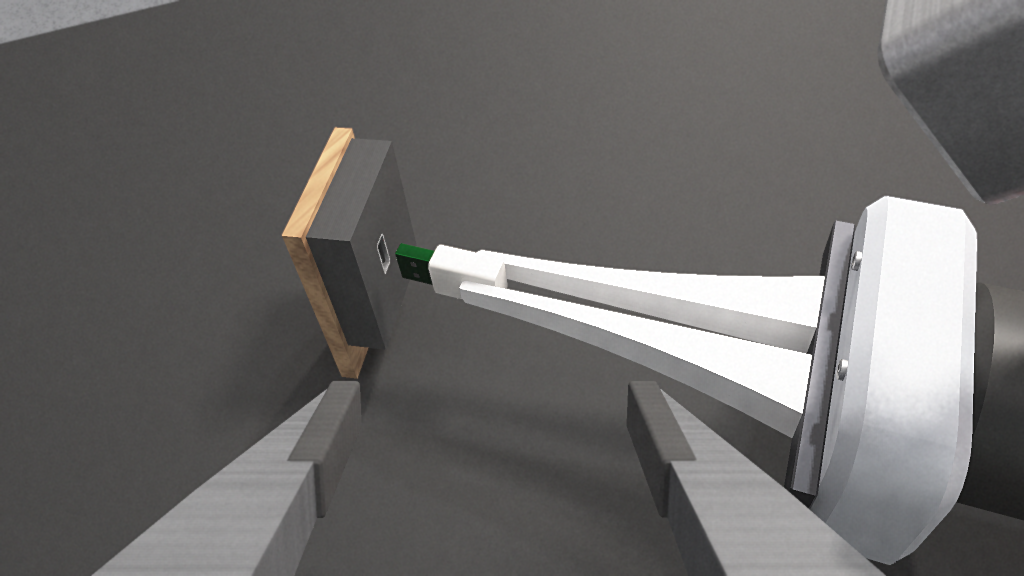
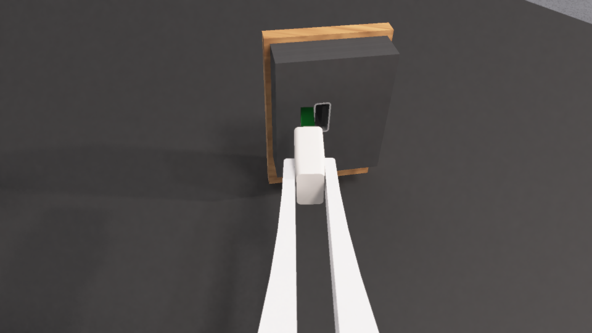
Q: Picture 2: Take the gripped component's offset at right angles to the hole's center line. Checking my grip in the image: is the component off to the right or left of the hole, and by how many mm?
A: Left, 5.3 mm
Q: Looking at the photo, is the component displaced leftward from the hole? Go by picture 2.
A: Yes
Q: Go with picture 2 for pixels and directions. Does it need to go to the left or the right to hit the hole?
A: right
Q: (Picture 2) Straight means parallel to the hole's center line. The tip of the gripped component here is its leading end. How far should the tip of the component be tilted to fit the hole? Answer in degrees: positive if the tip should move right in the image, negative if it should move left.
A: -9°
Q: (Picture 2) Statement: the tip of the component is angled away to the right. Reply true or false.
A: true
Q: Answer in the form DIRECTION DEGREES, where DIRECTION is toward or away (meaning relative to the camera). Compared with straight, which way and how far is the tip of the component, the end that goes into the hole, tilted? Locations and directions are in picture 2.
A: away 3
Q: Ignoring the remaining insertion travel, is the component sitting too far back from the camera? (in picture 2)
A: No.
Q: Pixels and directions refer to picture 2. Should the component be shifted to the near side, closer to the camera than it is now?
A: No
